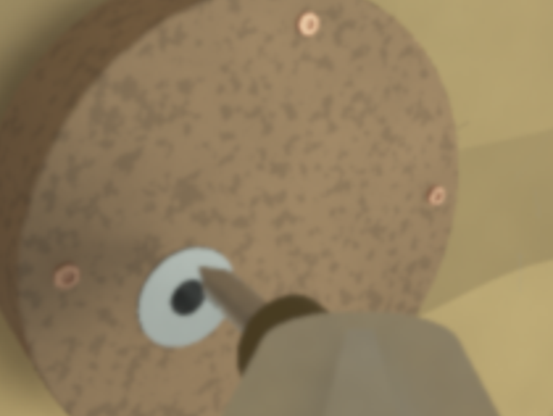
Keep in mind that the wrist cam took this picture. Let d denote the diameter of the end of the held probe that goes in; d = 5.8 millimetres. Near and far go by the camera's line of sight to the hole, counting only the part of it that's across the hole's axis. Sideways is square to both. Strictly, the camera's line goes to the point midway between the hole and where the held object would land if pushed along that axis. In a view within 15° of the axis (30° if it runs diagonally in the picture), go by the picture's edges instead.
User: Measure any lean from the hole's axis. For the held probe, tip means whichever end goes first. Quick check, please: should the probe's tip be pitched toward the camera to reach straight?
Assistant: Yes

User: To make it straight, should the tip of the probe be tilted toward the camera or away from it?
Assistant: The tip should be tilted 5° toward the camera.

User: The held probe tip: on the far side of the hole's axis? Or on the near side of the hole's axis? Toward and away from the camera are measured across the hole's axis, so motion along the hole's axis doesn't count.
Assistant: near side

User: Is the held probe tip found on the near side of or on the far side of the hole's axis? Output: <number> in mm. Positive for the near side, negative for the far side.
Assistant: 10.9

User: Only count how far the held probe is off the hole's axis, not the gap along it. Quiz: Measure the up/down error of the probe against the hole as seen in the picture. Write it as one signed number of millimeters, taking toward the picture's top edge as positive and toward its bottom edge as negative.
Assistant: +5.0 mm

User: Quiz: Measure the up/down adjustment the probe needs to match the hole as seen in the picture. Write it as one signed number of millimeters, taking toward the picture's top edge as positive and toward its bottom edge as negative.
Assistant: -5.0 mm

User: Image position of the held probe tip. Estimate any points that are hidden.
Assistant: [200, 267]

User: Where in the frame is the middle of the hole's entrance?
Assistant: [188, 297]

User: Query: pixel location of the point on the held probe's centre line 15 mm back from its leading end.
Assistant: [236, 301]

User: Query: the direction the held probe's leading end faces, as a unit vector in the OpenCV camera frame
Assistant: [-0.53, -0.14, 0.84]

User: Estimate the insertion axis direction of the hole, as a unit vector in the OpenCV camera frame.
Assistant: [-0.59, -0.19, 0.79]

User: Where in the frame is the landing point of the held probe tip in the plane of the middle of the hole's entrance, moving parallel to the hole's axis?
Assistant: [172, 243]

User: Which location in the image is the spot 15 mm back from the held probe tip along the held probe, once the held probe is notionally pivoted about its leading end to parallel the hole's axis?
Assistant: [242, 305]
